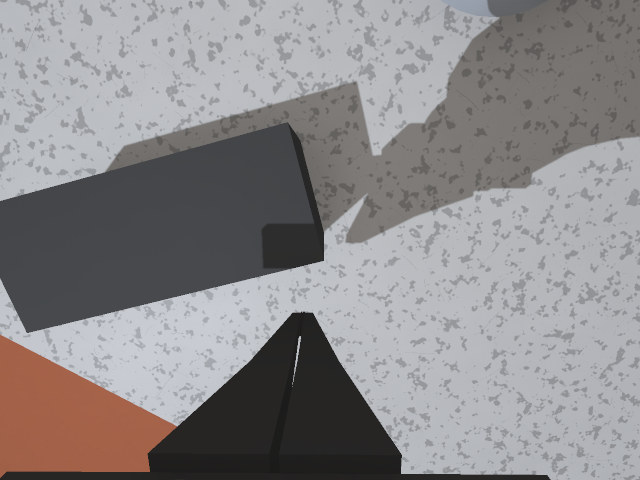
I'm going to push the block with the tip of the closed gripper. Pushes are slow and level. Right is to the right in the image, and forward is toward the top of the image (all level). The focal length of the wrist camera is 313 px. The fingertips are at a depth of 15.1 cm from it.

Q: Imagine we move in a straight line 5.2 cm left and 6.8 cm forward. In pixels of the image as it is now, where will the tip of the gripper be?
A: (182, 171)

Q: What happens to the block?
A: It slides, and turns counterclockwise by about 35° (seen from above).

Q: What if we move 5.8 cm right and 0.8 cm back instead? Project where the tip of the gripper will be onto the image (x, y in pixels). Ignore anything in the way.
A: (422, 331)

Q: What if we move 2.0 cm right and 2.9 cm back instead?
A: (343, 370)

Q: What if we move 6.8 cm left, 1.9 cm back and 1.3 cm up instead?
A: (152, 367)

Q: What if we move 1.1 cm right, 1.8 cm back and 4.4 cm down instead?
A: (325, 311)

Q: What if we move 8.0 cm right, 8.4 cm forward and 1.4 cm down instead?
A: (473, 136)

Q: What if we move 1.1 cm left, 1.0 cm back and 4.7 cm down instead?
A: (289, 297)

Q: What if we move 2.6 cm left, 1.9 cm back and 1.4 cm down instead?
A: (256, 336)
